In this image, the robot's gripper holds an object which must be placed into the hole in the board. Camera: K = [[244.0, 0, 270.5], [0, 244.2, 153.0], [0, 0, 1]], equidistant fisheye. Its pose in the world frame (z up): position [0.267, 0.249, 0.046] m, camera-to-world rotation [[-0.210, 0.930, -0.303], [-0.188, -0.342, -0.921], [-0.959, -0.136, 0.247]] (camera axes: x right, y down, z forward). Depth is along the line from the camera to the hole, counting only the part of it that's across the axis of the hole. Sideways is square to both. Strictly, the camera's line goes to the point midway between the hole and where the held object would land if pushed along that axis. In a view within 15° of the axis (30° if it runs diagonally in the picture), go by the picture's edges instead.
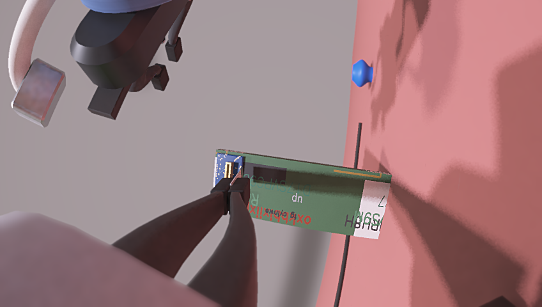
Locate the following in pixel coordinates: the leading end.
(242, 175)

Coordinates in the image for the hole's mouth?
(227, 172)

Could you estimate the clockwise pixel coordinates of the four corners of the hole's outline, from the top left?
(227, 164), (229, 164), (227, 180), (226, 180)

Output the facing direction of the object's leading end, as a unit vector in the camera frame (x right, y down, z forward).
[0.00, -0.11, 0.99]

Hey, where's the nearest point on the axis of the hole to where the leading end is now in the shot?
(227, 172)

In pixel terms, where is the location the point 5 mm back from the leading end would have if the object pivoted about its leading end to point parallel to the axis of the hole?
(239, 176)

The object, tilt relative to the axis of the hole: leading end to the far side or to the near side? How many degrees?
Unclear from this view: somewhere between 1.0° to the near side and 30.0° to the far side. A closer look or another angle would help.

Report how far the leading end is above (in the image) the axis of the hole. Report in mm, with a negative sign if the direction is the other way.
-6.0

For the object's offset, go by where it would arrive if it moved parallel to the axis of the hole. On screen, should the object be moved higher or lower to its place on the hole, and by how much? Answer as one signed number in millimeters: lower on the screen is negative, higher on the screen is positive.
+6.0 mm

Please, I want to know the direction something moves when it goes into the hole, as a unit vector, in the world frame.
[-0.42, -0.91, 0.00]

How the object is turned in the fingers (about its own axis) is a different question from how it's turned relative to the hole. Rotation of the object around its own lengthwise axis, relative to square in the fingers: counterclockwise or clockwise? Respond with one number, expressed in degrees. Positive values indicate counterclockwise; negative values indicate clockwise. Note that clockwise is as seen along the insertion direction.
0.0

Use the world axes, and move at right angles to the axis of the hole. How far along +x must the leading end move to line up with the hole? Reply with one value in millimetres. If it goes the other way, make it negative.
0.1

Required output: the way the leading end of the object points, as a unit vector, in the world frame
[-0.40, -0.88, 0.26]

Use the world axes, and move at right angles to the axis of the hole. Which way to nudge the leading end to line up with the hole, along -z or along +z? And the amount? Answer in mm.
+z, 12.4 mm

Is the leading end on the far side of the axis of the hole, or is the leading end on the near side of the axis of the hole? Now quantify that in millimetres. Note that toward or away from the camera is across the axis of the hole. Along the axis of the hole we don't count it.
Near side, 10.8 mm

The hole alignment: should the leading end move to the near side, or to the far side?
Far side
